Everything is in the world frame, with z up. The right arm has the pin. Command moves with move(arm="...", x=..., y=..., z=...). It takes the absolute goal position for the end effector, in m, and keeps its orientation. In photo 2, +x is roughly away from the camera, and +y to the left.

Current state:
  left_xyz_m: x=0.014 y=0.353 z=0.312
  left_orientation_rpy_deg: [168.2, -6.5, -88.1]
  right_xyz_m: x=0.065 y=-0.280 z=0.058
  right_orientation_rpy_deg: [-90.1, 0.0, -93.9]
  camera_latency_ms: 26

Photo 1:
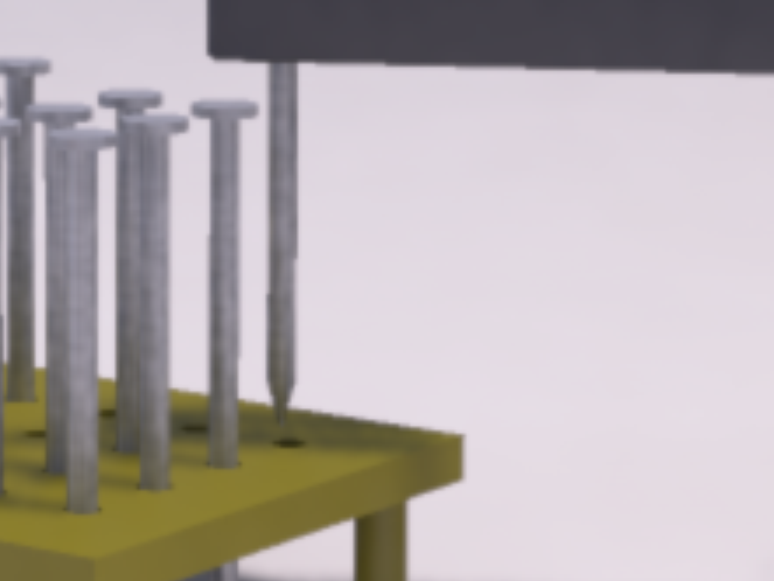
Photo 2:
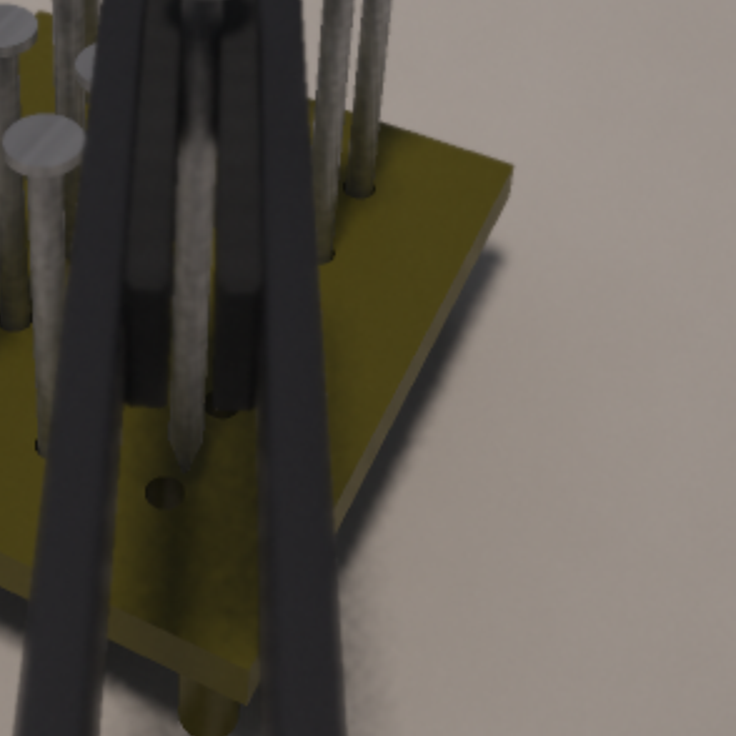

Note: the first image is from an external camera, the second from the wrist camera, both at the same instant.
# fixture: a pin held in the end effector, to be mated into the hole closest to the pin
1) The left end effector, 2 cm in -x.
move(arm="left", x=-0.006, y=0.353, z=0.312)
